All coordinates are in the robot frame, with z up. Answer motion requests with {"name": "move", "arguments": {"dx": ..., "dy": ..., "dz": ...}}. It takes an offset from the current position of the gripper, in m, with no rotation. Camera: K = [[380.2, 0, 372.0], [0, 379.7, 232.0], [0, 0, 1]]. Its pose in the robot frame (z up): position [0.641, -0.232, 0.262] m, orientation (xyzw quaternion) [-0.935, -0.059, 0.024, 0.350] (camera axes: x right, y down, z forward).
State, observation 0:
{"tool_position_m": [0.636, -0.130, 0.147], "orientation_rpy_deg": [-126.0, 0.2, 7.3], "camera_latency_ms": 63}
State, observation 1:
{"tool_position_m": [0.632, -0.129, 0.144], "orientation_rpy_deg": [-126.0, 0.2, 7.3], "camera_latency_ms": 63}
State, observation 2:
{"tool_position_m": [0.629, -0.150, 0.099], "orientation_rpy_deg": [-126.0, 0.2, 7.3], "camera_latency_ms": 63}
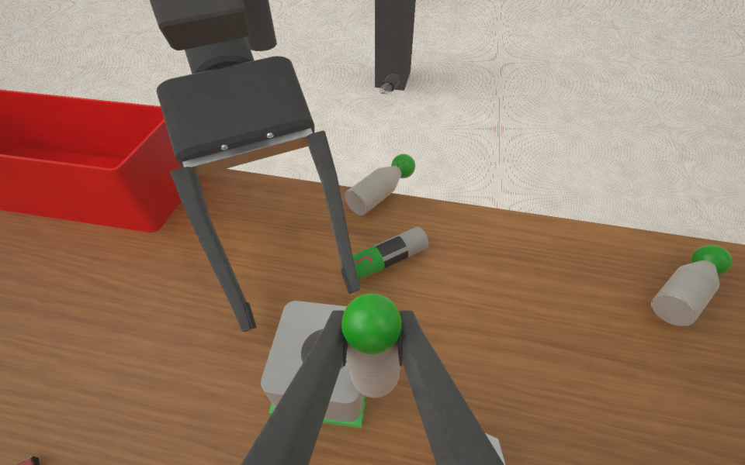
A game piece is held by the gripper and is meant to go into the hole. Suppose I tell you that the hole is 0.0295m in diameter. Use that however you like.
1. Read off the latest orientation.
[-126.0, 0.2, 7.3]

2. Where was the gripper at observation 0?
[0.636, -0.130, 0.147]

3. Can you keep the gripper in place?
{"name": "move", "arguments": {"dx": 0.000, "dy": 0.000, "dz": 0.000}}

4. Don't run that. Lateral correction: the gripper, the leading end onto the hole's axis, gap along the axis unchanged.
{"name": "move", "arguments": {"dx": -0.031, "dy": 0.011, "dz": 0.000}}
